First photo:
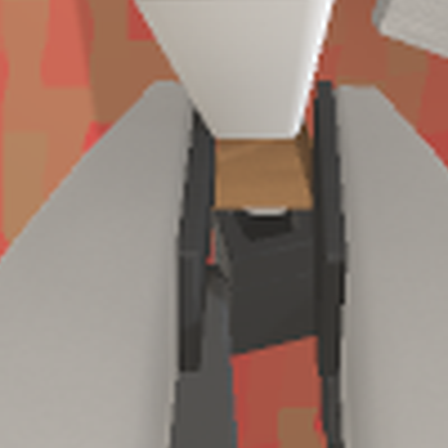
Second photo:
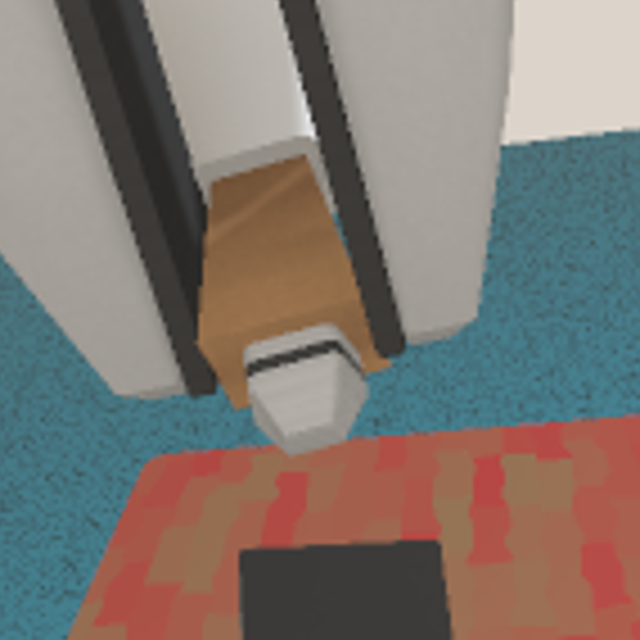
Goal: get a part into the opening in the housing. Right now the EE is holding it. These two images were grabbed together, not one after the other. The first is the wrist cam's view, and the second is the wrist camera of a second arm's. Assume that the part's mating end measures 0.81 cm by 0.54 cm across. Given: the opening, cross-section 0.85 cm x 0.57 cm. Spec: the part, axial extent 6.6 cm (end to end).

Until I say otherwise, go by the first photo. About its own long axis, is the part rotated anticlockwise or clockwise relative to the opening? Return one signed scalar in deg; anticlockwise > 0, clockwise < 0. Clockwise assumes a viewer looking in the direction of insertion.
-16.9
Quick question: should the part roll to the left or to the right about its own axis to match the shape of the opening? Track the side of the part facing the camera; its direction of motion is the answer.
Right
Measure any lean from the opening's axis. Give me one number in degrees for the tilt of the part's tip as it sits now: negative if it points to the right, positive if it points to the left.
-4.4°
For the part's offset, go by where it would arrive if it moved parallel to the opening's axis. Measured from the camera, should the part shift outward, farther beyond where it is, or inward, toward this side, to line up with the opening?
Outward
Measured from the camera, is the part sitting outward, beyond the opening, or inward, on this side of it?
Inward
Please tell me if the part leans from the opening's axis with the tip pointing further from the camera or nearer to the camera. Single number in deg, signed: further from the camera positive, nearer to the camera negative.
0.9
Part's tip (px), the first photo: (267, 205)
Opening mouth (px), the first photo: (267, 218)
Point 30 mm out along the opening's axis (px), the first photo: (271, 79)
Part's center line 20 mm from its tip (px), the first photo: (256, 113)
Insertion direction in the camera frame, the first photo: [-0.02, 0.59, 0.80]
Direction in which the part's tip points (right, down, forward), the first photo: [0.06, 0.58, 0.81]
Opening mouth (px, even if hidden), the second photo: (335, 577)
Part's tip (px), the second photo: (312, 439)
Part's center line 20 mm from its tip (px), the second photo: (272, 213)
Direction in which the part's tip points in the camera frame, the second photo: [0.18, 0.82, -0.55]
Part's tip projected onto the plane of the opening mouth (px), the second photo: (322, 555)
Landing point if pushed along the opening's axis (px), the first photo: (266, 240)
